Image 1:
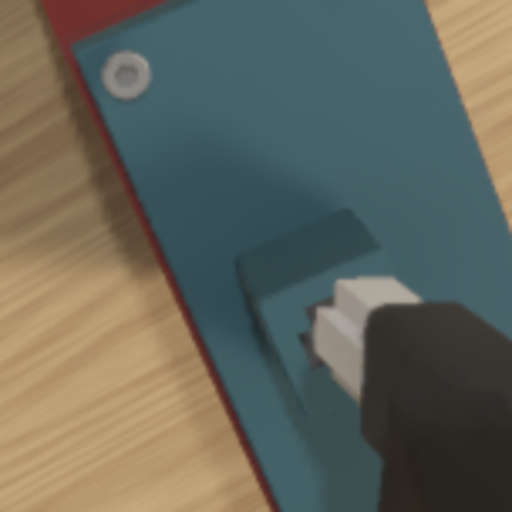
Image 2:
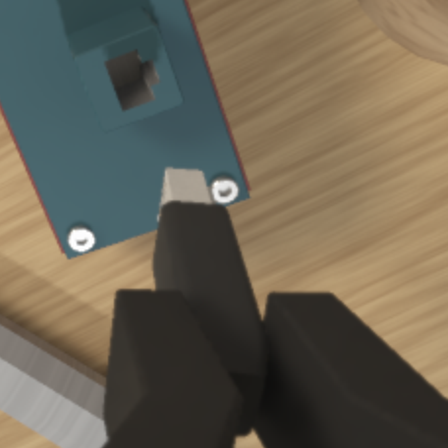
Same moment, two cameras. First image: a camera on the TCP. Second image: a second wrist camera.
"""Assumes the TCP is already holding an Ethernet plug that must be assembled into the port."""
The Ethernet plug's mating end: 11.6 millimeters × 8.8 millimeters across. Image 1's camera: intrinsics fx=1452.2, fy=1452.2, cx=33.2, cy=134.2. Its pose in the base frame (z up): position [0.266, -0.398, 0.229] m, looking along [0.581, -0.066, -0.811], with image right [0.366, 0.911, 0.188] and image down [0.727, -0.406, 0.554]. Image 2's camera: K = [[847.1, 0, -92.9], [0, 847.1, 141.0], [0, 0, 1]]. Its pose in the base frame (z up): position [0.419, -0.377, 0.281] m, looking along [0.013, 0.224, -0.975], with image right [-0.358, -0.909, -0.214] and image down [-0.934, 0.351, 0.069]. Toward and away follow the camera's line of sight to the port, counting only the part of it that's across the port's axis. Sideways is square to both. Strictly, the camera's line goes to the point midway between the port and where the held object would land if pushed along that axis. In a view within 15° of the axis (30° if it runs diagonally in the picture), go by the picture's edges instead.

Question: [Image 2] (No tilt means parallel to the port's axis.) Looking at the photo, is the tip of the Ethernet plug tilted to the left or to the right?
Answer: To the right.
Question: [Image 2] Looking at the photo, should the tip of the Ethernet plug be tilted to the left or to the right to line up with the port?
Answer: To the left.
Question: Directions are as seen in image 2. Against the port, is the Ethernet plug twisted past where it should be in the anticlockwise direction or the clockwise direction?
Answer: clockwise
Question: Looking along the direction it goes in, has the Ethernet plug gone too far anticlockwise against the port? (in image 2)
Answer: No
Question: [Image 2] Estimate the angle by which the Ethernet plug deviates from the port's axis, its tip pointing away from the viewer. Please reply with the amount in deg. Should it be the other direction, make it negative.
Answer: -2
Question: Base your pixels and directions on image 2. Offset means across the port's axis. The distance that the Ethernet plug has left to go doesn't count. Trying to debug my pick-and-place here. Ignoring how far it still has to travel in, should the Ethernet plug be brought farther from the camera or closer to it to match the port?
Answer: Closer
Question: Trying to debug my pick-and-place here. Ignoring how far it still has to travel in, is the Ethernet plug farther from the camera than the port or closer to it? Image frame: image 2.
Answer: Farther
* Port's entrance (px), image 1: (344, 335)
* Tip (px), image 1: (360, 326)
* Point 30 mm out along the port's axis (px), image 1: (411, 440)
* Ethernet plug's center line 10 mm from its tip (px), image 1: (394, 355)
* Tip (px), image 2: (179, 195)
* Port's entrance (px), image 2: (129, 80)
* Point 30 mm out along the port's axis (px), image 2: (156, 132)
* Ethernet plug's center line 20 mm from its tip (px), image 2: (192, 254)
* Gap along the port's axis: 28.0 mm
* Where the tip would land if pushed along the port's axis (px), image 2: (152, 139)
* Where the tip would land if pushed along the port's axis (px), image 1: (304, 242)
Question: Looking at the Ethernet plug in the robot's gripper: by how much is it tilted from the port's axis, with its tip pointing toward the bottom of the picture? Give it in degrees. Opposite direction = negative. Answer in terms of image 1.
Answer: 5
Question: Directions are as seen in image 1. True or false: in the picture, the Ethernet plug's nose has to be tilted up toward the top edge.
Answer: True
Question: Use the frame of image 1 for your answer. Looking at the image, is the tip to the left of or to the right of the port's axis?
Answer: Left
